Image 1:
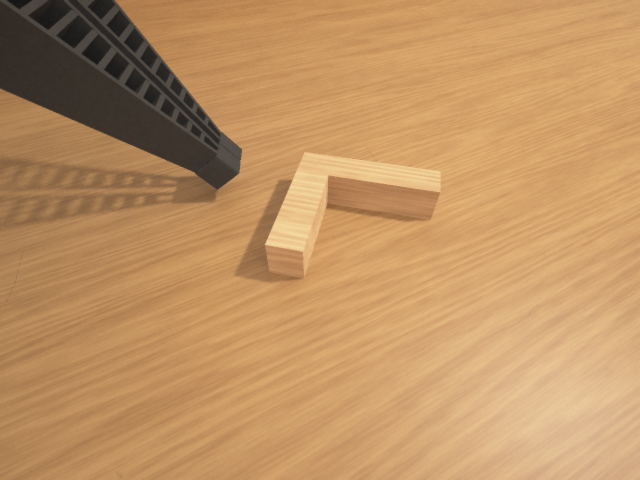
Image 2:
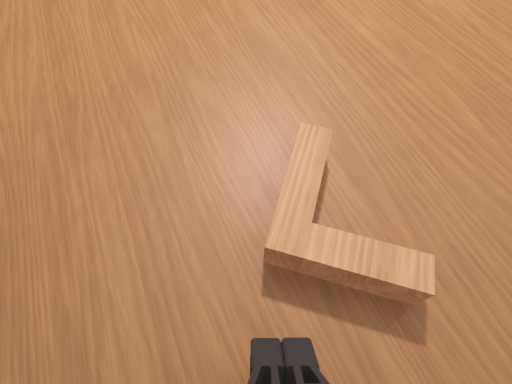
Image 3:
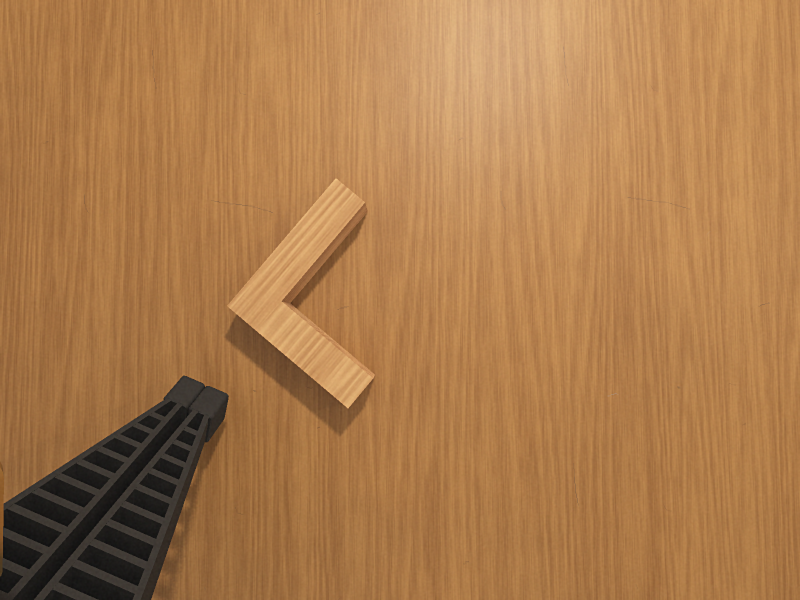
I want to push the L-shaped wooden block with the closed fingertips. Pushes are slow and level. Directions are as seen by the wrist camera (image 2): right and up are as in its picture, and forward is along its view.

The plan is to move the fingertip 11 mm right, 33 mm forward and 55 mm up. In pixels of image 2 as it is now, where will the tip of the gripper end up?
(297, 207)

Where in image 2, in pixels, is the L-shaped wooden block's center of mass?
(323, 219)

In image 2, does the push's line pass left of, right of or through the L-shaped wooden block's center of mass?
Left of it

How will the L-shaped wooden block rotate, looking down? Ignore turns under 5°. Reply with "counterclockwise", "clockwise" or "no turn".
clockwise
